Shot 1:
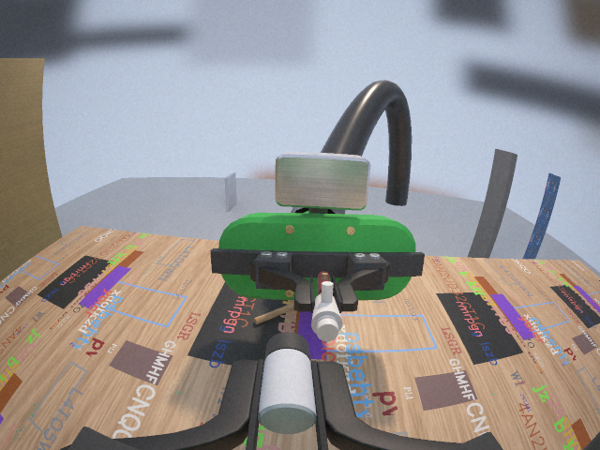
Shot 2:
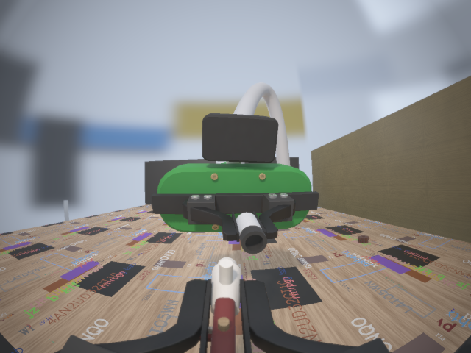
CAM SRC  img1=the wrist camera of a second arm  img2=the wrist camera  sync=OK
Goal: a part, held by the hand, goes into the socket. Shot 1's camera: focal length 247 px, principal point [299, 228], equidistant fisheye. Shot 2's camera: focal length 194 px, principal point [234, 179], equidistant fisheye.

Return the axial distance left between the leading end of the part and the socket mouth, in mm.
11 mm
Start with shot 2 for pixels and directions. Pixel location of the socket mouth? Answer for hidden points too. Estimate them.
[254, 243]
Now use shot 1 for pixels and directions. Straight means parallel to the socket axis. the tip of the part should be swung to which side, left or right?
right
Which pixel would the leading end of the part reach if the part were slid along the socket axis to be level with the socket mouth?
[332, 355]
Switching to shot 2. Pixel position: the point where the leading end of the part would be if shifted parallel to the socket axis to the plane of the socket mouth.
[225, 249]
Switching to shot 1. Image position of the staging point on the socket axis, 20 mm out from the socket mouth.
[288, 311]
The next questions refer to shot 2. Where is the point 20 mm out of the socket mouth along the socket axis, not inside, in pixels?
[265, 270]
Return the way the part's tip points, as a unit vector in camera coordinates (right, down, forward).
[-0.01, -0.22, 0.98]
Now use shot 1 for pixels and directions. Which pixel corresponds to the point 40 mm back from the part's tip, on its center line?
[323, 285]
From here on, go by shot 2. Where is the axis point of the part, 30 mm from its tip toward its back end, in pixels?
[224, 330]
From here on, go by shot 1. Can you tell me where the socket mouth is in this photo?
[287, 348]
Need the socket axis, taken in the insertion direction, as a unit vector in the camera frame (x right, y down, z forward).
[0.03, 0.20, -0.98]
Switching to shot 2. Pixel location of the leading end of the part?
[227, 264]
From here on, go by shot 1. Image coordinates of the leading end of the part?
[327, 333]
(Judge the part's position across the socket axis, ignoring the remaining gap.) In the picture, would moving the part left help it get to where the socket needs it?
Yes
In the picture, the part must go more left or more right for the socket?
More left
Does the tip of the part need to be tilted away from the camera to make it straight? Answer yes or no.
yes
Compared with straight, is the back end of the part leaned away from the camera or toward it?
Away from the camera
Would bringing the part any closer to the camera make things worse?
No
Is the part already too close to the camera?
No
